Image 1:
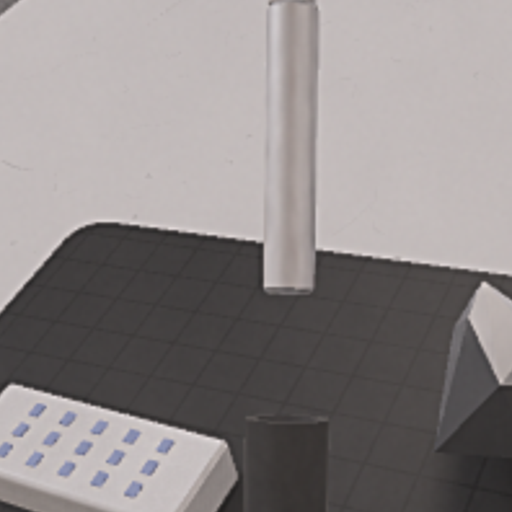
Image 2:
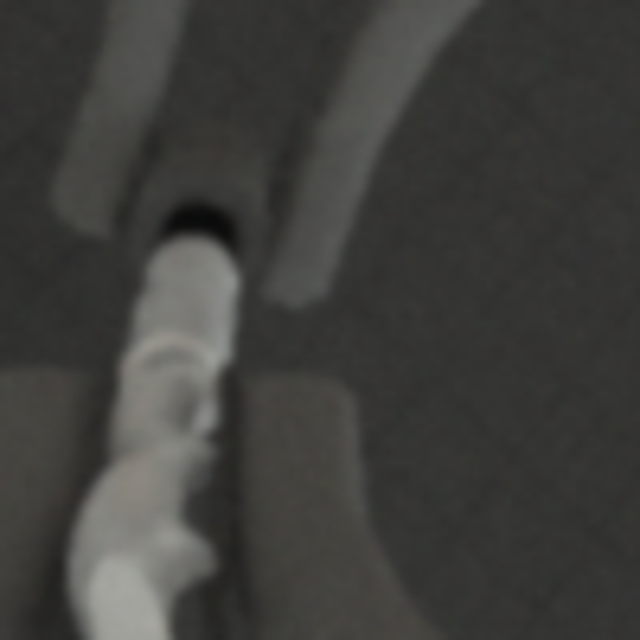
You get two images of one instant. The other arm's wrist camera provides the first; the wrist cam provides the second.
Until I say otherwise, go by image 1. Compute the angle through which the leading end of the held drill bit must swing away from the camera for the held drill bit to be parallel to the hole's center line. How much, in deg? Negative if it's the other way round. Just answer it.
0.0
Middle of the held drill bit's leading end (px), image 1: (288, 293)
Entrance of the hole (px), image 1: (287, 418)
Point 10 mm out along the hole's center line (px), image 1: (288, 348)
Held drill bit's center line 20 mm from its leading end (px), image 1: (290, 147)
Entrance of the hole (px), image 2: (197, 242)
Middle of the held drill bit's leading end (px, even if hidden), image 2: (191, 280)
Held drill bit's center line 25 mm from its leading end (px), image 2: (180, 346)
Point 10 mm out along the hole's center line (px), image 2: (194, 263)
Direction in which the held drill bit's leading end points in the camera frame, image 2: [0.00, -0.12, 0.99]
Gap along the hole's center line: 17.8 mm
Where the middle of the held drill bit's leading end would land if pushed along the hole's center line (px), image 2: (197, 243)
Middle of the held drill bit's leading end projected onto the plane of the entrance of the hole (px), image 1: (287, 418)
